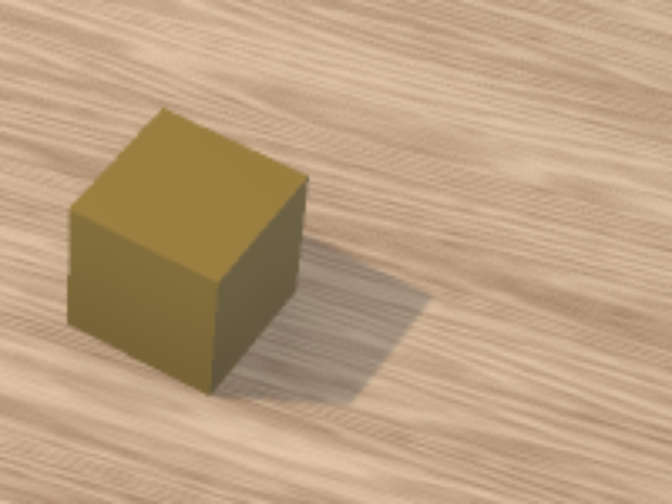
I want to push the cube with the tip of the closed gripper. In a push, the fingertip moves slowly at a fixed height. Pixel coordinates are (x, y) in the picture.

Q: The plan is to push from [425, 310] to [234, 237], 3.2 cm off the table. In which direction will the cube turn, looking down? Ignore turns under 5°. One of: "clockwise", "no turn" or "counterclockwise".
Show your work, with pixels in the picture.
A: In the picture, it goes mostly left.
The center of mass is at [186, 251]. Projected to the push's height, it's at [187, 221].
The push's line passes through the center of mass.
Pushing left, through the center of mass, slides it with almost no turn.
Answer: no turn
